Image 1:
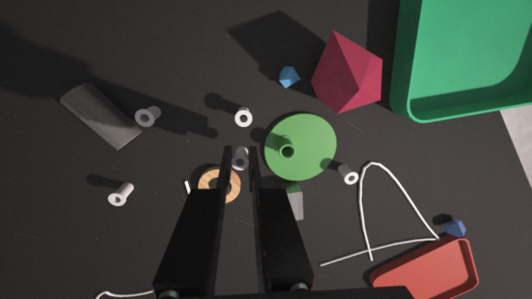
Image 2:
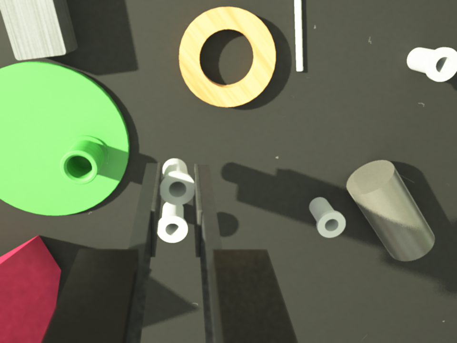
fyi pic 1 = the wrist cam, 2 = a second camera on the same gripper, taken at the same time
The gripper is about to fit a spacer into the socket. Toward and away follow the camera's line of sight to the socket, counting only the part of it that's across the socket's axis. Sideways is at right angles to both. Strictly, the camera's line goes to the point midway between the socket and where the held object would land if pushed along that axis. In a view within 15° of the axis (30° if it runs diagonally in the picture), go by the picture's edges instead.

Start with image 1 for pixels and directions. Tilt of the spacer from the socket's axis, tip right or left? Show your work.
Tip at (242, 151)
20 mm back along its center line: (240, 161)
If it were straight, that would be at (241, 162)
The difference has a component of 1.6 px left
At about 1.21 px/mm, that's 1.6 / 1.21 = 1.3 mm
Its tail end leans asin(1.3 / 20) = 4° that way, so its tip points right
Final answer: right
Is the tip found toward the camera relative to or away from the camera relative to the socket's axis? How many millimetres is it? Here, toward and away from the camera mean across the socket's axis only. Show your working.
Image 1: tip at (242, 151), socket at (287, 152)
Image 2: tip at (174, 169), socket at (78, 168)
Let g be the gap along the axis, d the offset away from image 1's camera, and s the offset to the right in image 1
s ≈ -41.0 mm
In image 1 it looks -17.4 mm out along the axis: 0.46 g + 0.86 d + 0.2 s = -17.4
In image 2 it looks -20.5 mm out along the axis: 0.43 g - 0.61 d + 0.67 s = -20.5
Solving: g = 0.6 mm, d = -11.0 mm
Final answer: 11.0 mm toward
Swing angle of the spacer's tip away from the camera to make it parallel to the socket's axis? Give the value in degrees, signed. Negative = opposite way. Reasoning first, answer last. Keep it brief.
Tip at (242, 151)
20 mm back along its center line: (240, 161)
If it were straight, that would be at (241, 162)
The difference has a component of 0.6 px toward the camera
At about 1.08 px/mm, that's 0.6 / 1.08 = 0.6 mm
Its tail end leans asin(0.6 / 20) = 2° that way, so its tip points away from the camera
Final answer: -2
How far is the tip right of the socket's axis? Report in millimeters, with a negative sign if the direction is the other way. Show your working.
Tip at (242, 151), socket at (287, 152)
Gap along the axis ≈ 0.5 mm
Pushed straight in, it lands at (242, 151)
Its miss has a component of 44.1 px left
Scale that way ≈ 1.08 px/mm
Offset = 44.1 / 1.08 = 40.8 mm
Final answer: -40.8
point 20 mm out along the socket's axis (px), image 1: (292, 161)
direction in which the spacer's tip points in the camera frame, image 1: [-0.03, -0.40, 0.92]
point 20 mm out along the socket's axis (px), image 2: (67, 186)
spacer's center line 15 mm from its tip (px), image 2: (176, 183)
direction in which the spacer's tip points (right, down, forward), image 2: [-0.17, -0.39, 0.91]
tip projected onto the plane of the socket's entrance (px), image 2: (174, 169)
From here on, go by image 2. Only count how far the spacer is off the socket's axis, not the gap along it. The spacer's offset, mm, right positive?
40.1 mm
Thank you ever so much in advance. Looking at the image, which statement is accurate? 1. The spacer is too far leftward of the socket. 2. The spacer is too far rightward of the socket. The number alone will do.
2
